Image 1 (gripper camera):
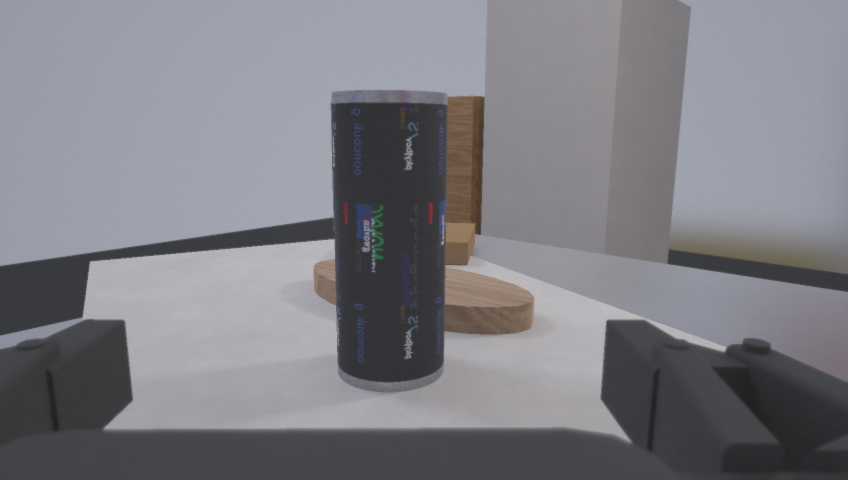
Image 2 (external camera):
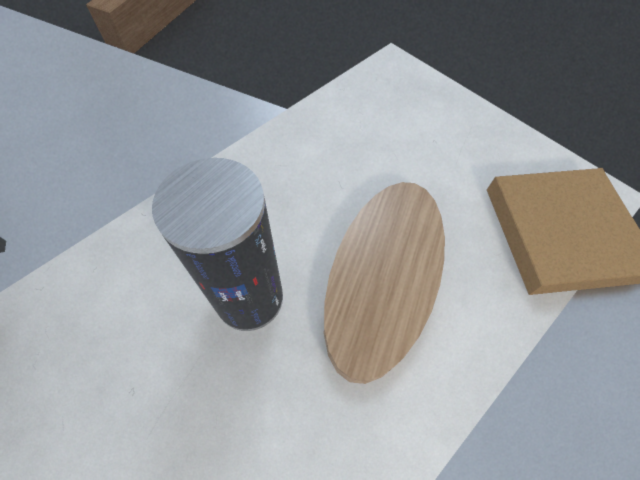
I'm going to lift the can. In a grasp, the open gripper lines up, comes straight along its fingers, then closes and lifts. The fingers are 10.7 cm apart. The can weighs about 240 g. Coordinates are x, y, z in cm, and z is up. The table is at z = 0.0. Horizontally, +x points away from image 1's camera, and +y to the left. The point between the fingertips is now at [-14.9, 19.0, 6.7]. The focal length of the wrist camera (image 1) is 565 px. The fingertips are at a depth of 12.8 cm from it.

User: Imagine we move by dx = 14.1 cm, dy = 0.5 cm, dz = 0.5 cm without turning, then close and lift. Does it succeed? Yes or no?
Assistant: Yes

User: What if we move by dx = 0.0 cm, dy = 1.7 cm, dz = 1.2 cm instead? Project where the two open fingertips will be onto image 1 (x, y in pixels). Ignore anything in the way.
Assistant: [45, 307] and [529, 308]

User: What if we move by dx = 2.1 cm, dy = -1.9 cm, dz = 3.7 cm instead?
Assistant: [235, 189] and [662, 190]
